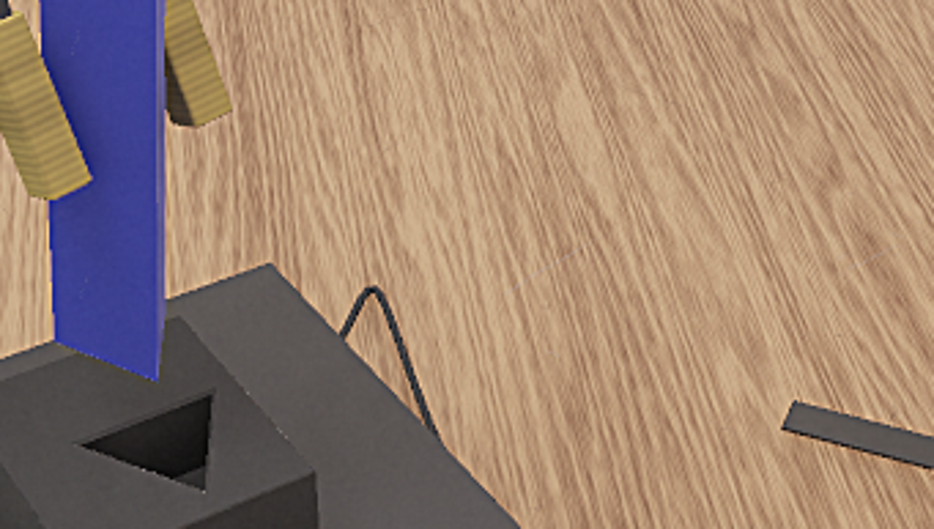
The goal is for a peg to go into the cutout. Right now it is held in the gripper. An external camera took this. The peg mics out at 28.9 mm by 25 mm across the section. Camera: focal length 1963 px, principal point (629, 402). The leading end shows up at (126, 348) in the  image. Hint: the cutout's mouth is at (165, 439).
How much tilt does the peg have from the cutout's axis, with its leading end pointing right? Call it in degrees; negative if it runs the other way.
-6

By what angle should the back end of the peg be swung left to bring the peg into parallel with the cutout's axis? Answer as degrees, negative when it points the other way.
+6

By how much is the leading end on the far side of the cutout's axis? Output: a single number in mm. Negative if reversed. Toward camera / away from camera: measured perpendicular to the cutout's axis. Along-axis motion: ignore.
+10.2

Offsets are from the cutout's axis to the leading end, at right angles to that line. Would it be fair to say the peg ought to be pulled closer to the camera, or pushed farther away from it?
pulled

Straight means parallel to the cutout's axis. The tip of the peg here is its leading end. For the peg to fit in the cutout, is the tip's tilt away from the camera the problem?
No

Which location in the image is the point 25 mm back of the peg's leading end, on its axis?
(124, 261)

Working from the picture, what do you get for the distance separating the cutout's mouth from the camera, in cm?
49.3 cm

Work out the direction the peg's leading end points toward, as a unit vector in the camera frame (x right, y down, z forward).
[-0.14, 0.79, 0.60]

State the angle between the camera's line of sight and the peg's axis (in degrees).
54

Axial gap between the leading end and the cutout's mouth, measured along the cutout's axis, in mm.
21.8 mm

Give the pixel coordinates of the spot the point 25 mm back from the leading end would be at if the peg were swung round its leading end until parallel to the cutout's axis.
(113, 264)

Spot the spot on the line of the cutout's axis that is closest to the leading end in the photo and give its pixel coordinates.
(155, 371)
